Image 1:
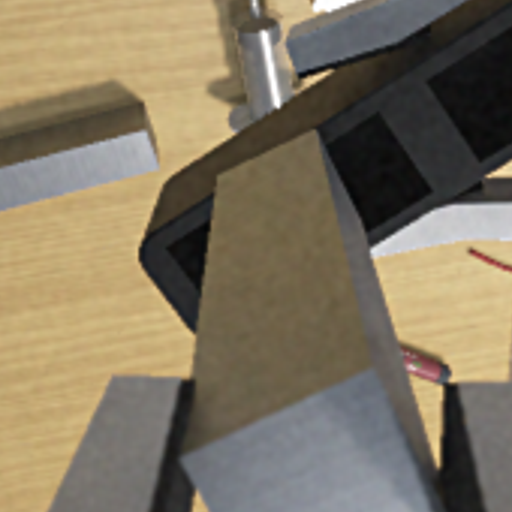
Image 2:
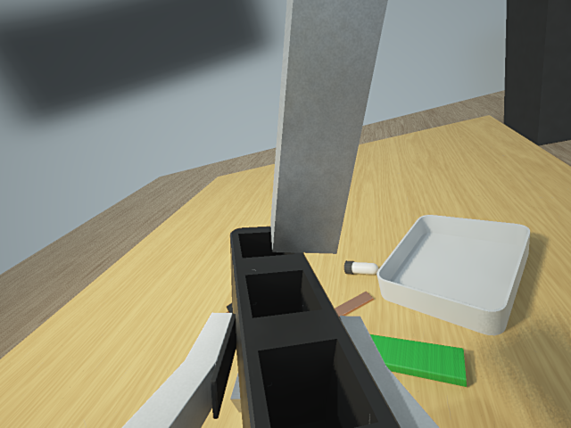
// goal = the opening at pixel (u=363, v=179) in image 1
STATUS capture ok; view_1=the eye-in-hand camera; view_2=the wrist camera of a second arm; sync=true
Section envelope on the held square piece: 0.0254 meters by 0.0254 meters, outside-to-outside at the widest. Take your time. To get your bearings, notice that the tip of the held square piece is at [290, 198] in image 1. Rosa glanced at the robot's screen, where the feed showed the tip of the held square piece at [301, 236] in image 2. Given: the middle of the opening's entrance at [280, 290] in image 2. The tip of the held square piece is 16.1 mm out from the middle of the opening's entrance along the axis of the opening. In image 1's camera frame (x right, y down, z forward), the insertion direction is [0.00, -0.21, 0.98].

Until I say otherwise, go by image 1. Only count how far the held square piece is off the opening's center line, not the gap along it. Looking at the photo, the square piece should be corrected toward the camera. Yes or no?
No
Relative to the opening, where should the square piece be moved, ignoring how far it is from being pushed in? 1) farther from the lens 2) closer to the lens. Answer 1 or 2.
1
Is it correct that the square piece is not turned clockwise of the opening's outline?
No
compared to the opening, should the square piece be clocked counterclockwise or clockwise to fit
counterclockwise
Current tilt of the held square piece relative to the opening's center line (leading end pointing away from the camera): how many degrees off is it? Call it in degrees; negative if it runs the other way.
+3
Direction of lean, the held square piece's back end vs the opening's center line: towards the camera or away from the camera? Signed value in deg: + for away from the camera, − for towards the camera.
-3
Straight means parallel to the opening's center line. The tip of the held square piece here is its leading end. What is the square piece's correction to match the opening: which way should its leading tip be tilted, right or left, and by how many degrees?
Right, 3 degrees
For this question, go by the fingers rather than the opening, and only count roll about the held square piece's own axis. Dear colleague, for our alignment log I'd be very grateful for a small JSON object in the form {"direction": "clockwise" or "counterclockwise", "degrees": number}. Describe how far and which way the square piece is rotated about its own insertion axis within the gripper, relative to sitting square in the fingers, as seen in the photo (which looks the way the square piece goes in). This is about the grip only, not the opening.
{"direction": "counterclockwise", "degrees": 26}
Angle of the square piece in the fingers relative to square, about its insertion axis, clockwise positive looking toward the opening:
-26°
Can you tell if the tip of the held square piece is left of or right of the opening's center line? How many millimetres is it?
18.2 mm left
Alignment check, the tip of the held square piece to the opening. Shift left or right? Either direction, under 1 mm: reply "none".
right
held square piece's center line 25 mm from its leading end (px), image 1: [294, 237]
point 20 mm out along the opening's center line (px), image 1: [369, 210]
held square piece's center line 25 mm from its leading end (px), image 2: [308, 181]
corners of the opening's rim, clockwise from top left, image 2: [245, 275], [302, 269], [322, 309], [252, 318]
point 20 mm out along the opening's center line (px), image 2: [283, 246]
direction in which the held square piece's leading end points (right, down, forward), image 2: [-0.09, 0.90, 0.44]
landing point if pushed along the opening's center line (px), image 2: [298, 268]
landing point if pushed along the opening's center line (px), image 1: [290, 174]
